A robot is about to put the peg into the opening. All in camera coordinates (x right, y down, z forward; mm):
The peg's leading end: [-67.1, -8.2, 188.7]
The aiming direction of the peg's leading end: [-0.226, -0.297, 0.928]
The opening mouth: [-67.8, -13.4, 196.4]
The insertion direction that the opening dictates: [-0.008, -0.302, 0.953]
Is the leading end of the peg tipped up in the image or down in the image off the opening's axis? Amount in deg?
0 deg
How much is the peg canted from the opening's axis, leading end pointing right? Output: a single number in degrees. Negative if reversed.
-13
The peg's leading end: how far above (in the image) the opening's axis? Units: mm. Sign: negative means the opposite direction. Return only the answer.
-2.7
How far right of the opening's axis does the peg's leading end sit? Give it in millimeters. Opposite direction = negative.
0.6
